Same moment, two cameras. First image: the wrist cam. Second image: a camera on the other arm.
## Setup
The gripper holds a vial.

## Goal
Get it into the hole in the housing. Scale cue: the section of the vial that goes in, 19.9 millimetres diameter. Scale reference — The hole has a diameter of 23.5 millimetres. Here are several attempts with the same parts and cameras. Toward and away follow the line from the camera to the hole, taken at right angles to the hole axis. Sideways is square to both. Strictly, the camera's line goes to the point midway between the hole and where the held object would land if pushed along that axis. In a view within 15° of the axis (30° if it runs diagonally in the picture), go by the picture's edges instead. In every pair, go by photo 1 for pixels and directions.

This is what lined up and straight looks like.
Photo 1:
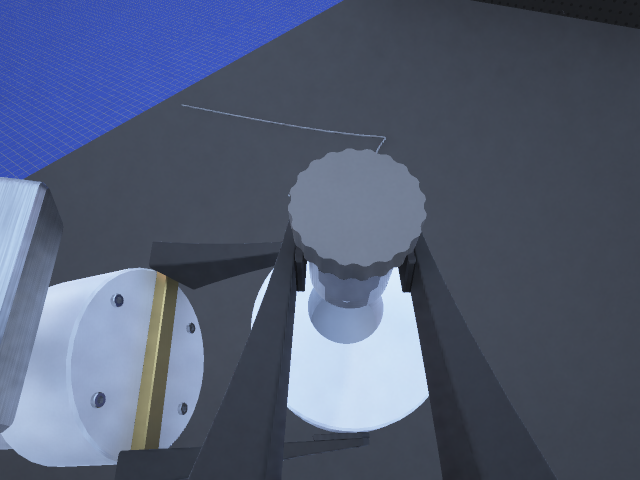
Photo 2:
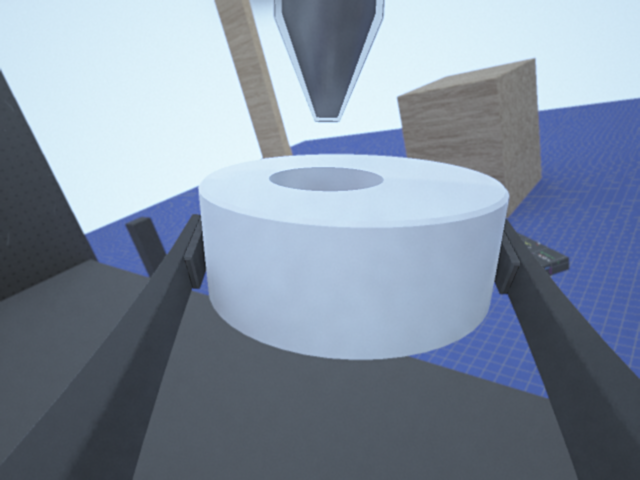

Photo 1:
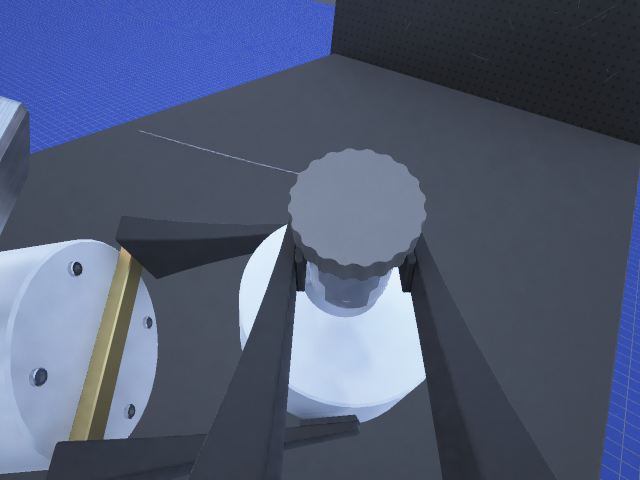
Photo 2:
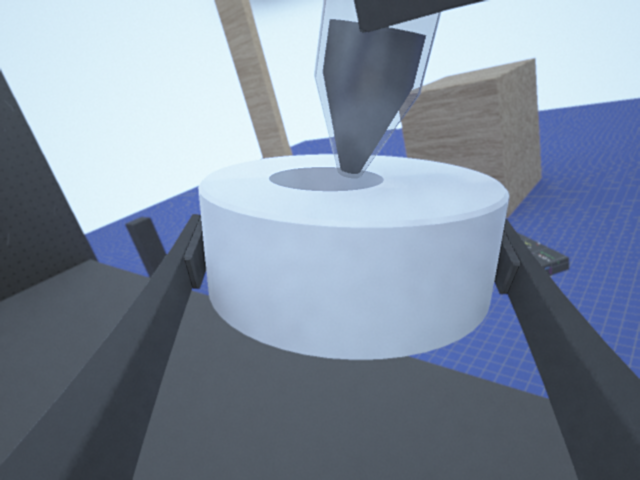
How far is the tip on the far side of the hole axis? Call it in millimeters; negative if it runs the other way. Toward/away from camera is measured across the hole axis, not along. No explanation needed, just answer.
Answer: -4.0

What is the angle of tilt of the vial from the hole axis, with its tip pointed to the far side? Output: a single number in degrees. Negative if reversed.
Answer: 11
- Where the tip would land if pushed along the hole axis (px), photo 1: (346, 295)
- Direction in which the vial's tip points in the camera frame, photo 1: [0.02, 0.45, 0.89]

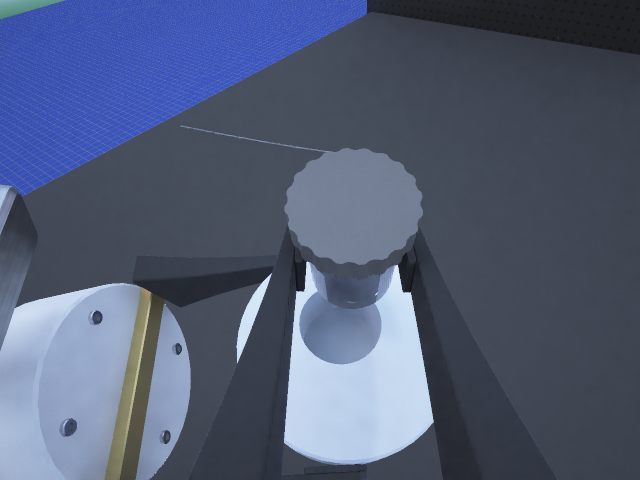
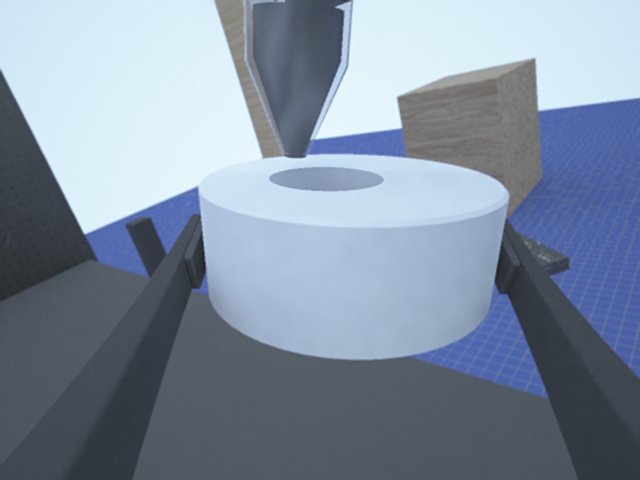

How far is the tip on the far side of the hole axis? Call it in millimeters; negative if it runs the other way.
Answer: 7.2

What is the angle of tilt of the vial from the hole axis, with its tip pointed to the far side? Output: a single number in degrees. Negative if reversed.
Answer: 3
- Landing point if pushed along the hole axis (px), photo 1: (350, 299)
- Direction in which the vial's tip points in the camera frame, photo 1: [0.06, 0.46, 0.88]

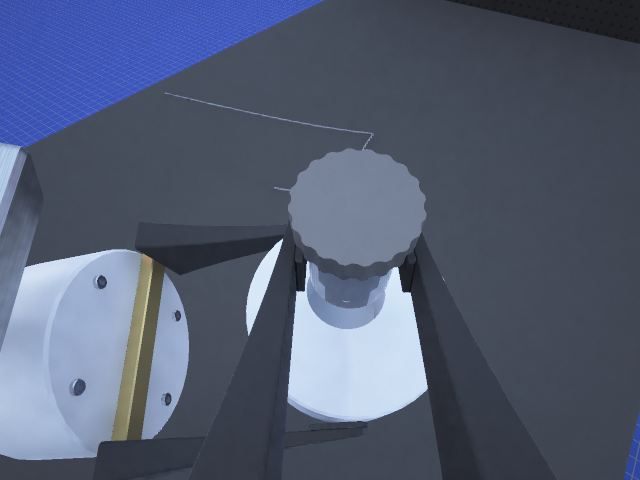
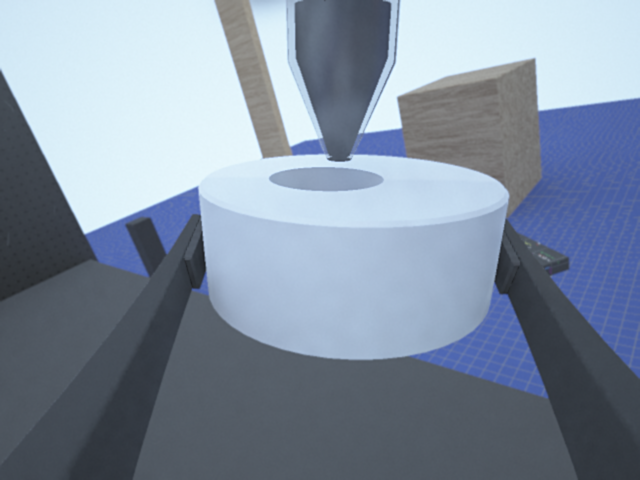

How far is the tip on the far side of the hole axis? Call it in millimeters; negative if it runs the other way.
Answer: -2.5
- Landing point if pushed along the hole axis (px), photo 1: (345, 298)
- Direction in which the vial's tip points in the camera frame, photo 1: [0.02, 0.45, 0.89]

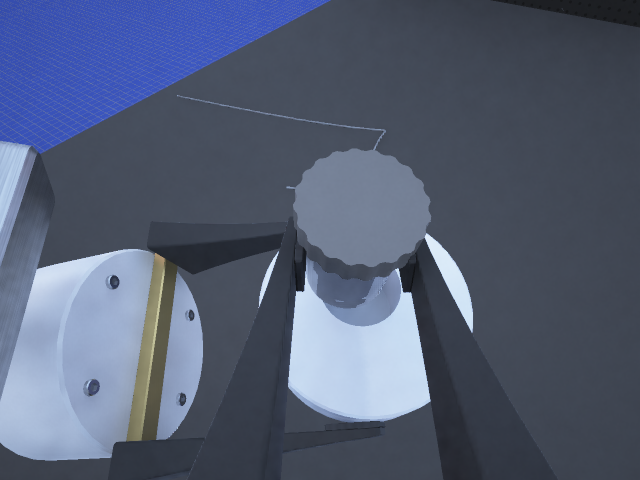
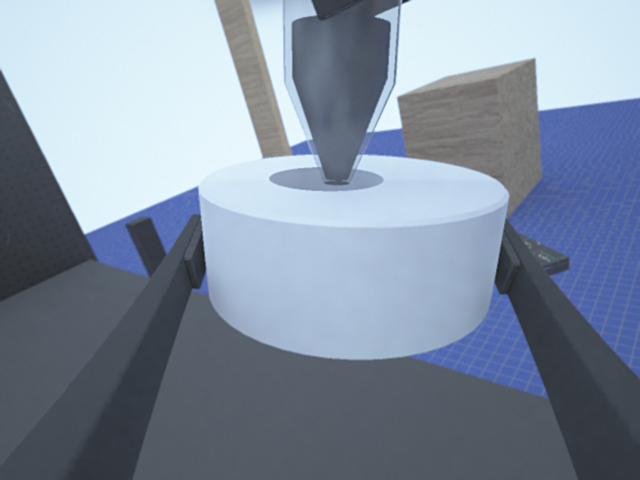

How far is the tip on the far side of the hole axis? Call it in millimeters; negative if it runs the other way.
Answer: -3.5
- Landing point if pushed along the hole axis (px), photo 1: (339, 293)
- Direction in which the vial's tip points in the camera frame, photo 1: [-0.04, 0.45, 0.89]
